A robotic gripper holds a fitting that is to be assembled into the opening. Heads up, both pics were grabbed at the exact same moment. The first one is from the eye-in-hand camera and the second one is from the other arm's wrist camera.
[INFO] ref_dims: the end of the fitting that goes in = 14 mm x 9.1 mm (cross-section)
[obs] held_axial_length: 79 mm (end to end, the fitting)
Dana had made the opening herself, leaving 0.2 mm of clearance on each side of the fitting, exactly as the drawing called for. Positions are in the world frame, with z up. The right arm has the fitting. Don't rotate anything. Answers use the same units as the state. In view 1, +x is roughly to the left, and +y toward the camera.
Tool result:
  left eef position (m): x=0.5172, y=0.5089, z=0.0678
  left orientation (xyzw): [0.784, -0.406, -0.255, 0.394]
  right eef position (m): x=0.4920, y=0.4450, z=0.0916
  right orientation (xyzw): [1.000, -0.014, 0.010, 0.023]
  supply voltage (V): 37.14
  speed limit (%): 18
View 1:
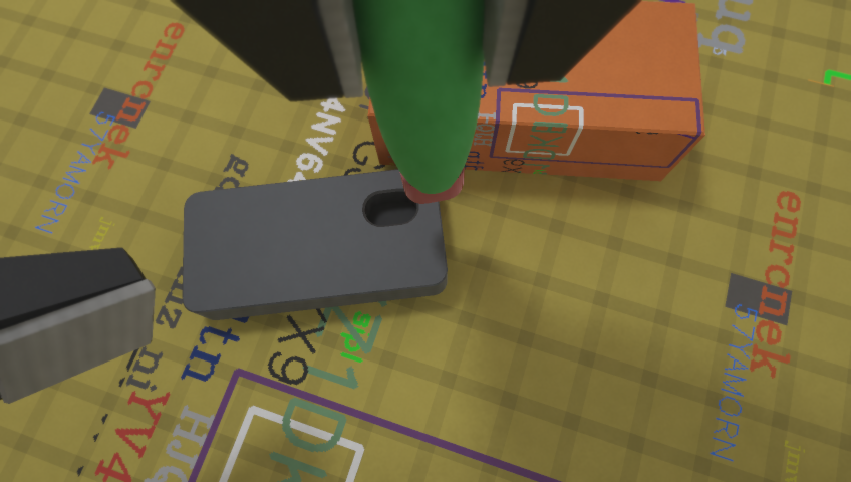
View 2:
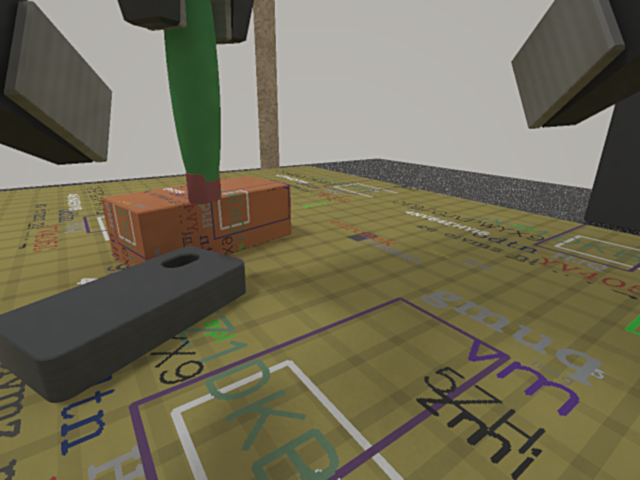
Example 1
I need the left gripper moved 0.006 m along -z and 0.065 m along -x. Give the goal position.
x=0.4522, y=0.5089, z=0.0618
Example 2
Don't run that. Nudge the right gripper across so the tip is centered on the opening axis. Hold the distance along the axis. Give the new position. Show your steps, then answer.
Now at x=0.4920, y=0.4450, z=0.0916
Move by x=0.0117, y=-0.0040, z=0.0000
x: 0.4920 + 0.0117 = 0.5037
y: 0.4450 - 0.0040 = 0.4410
z: 0.0916 + 0.0000 = 0.0916
Answer: x=0.5037, y=0.4410, z=0.0916
